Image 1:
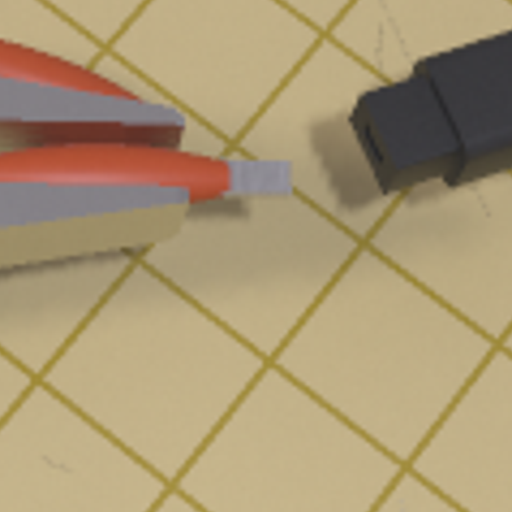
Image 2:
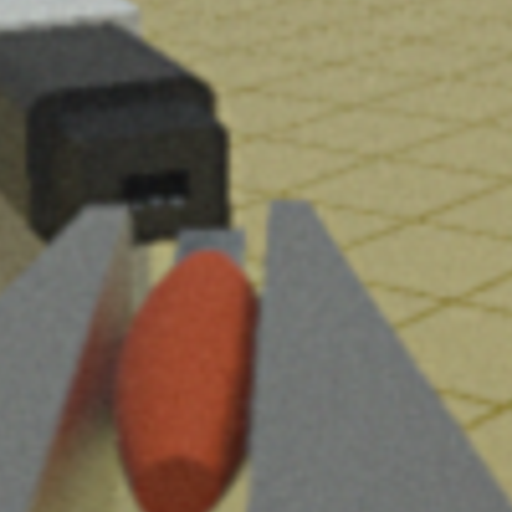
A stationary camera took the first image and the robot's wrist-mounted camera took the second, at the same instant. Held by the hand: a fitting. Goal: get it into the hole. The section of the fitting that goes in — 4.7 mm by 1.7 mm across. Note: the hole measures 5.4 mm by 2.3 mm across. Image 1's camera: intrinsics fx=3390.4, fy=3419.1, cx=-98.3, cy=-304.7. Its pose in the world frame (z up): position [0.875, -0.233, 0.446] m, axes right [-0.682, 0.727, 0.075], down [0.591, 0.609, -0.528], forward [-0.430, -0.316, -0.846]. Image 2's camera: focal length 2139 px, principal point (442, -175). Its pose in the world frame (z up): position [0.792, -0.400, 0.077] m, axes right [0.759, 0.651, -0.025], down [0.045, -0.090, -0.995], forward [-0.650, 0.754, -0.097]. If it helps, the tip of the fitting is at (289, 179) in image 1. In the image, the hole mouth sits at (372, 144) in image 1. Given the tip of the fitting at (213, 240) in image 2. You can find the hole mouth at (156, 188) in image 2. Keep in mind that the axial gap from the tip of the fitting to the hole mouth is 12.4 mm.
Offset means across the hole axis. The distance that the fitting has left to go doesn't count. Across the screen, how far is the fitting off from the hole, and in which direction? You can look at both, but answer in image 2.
0.7 mm to the right
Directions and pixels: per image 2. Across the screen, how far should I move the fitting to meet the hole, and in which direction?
0.7 mm to the left
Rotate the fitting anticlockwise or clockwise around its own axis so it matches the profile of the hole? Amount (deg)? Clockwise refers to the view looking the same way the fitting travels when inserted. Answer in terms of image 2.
0.0°
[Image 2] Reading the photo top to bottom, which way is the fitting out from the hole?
Toward the bottom
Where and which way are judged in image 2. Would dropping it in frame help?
No
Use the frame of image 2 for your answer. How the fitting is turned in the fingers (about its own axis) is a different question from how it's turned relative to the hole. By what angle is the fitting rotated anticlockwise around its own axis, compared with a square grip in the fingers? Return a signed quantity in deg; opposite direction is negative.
0.0
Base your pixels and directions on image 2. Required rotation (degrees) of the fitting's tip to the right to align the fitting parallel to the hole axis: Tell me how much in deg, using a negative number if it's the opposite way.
-19.3
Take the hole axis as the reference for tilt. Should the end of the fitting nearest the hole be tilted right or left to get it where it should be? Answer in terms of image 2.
left
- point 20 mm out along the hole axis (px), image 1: (236, 188)
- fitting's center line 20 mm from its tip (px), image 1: (140, 177)
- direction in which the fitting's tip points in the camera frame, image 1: [1.00, 0.02, 0.06]
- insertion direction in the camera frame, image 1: [0.93, -0.26, 0.24]
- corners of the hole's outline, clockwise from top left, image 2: (121, 177), (190, 168), (191, 198), (122, 207)
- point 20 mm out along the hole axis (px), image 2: (236, 258)
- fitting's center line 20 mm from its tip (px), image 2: (199, 339)
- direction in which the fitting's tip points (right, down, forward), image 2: [-0.06, -0.11, 0.99]
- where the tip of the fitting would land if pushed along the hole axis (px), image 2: (165, 198)
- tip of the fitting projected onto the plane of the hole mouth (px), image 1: (373, 151)
